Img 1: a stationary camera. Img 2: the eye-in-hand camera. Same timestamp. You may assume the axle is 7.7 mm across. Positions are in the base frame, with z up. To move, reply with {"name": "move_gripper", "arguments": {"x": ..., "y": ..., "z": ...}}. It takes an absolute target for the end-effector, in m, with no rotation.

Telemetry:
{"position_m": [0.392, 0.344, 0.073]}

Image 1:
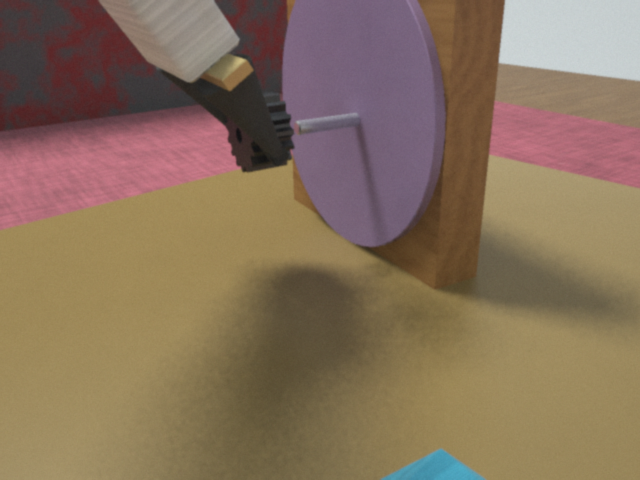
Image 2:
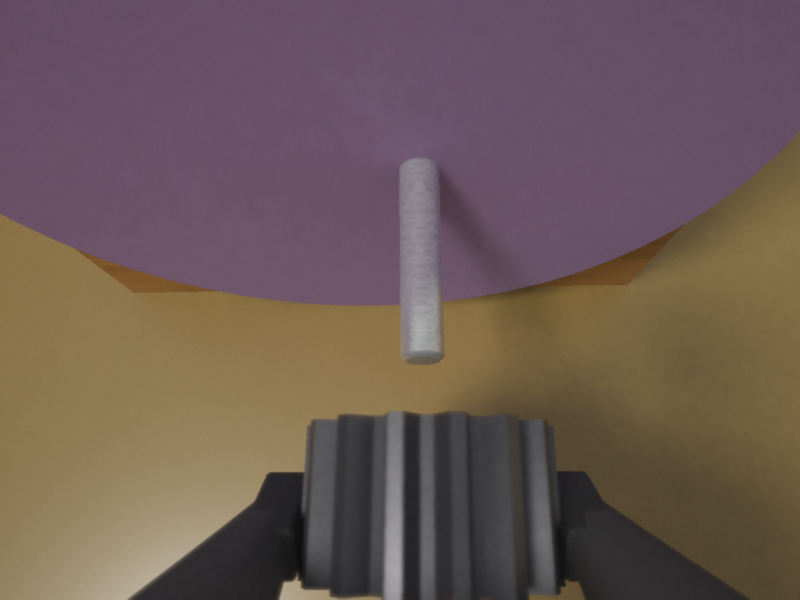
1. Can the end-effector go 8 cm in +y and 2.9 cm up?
{"name": "move_gripper", "arguments": {"x": 0.392, "y": 0.424, "z": 0.102}}
